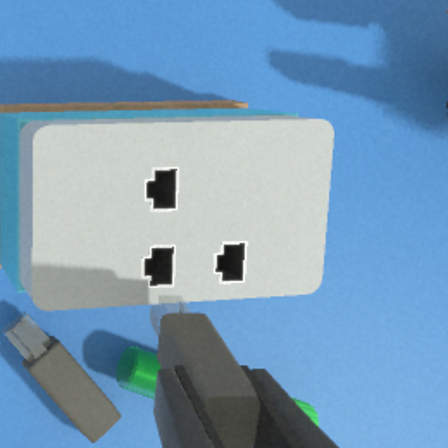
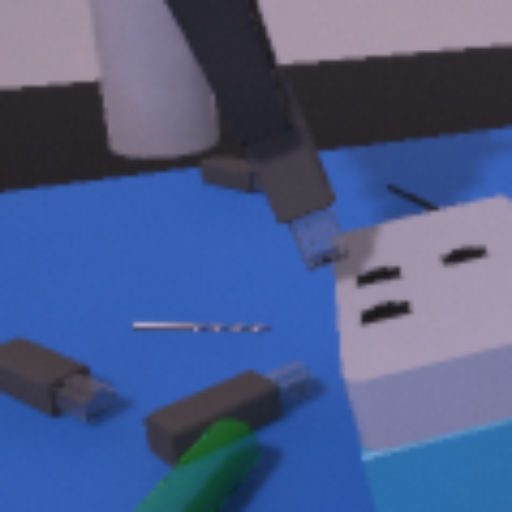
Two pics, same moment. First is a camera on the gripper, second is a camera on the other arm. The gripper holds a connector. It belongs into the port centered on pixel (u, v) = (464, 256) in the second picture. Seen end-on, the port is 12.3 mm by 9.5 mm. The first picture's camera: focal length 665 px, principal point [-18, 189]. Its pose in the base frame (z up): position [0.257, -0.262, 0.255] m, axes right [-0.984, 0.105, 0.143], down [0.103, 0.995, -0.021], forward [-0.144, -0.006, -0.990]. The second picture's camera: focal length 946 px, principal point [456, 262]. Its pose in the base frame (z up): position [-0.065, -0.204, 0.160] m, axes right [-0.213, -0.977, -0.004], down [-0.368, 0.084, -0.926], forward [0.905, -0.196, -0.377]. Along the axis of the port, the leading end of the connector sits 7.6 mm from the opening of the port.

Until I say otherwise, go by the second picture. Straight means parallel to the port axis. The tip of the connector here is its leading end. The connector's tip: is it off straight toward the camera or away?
Toward, by 9°.

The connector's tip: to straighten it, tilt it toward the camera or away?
Away, by 9°.

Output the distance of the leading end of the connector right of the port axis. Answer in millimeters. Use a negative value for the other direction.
-36.5

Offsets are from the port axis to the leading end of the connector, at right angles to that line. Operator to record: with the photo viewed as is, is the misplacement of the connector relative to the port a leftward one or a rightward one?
Leftward

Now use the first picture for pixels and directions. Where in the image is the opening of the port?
[164, 189]

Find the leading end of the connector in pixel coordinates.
[167, 312]

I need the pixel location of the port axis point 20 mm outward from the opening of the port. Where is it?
[194, 201]

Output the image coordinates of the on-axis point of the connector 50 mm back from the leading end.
[224, 416]

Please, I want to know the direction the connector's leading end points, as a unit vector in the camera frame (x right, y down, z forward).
[0.00, -0.31, 0.95]

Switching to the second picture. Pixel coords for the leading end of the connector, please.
[329, 261]

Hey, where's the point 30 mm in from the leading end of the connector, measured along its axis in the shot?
[285, 159]

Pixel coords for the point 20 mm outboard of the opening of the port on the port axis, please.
[450, 189]

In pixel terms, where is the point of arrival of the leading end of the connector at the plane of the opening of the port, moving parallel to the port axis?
[335, 285]

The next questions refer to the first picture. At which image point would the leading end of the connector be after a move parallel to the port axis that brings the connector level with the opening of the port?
[157, 303]
